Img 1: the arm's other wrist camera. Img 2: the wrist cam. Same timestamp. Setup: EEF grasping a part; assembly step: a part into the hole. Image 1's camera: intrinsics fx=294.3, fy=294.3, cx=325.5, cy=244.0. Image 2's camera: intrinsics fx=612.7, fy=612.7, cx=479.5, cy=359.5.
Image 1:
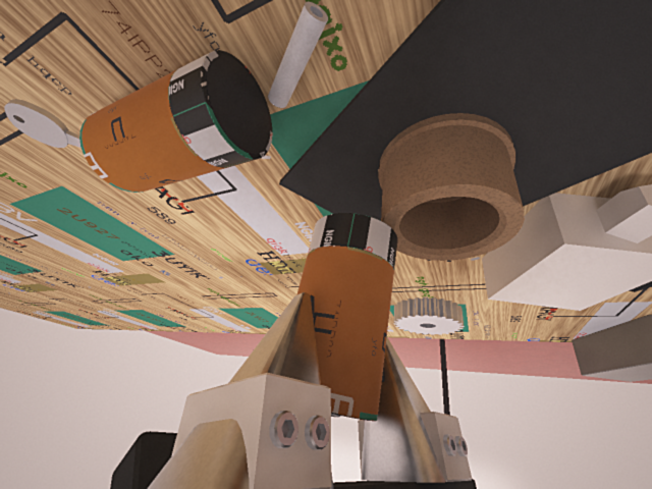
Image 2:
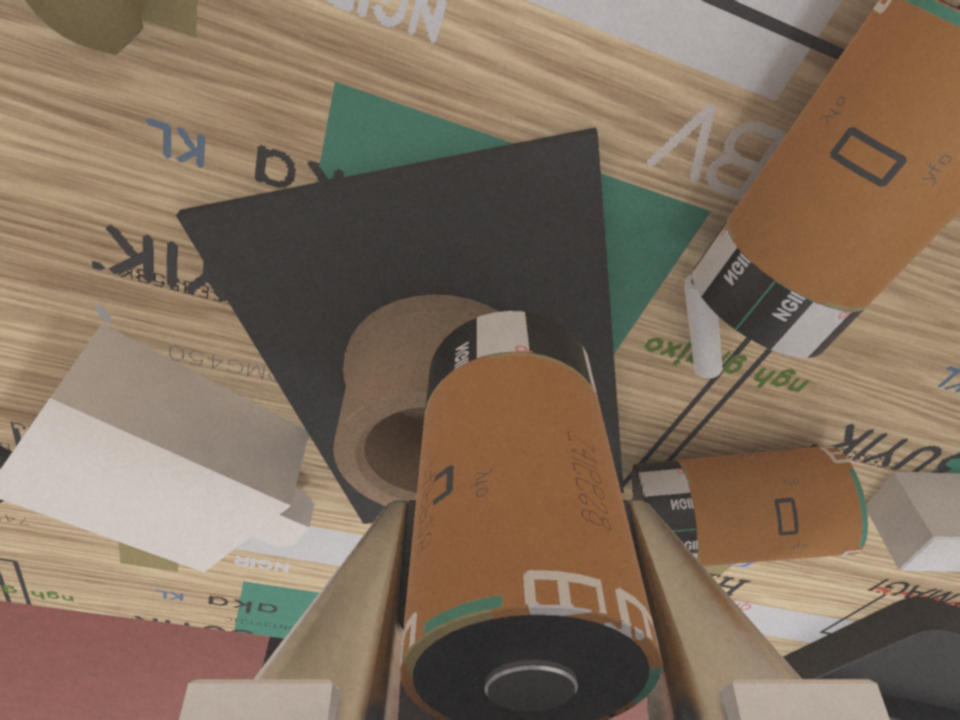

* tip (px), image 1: x=355, y=235
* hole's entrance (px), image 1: x=447, y=230
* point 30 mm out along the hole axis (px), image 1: x=454, y=308
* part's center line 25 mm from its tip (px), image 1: x=344, y=295
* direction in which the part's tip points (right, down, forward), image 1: [0.21, -0.88, 0.43]
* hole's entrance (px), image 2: x=434, y=460
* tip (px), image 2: x=509, y=378
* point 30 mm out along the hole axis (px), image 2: x=427, y=578
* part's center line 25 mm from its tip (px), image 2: x=515, y=468
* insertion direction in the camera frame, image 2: [-0.01, -0.68, 0.73]
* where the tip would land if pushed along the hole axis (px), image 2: x=508, y=372
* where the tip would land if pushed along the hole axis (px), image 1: x=355, y=232
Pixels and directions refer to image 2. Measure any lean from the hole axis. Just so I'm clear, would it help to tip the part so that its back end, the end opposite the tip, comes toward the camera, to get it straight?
No
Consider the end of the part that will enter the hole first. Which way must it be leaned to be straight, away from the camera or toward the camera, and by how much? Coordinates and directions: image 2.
Toward the camera, 6°
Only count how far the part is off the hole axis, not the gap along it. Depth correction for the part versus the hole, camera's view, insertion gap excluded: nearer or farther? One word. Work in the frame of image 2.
farther
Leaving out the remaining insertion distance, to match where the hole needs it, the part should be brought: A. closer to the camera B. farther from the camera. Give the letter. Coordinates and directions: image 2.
B
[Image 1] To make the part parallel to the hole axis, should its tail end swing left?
no
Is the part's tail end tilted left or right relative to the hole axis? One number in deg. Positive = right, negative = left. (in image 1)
-5
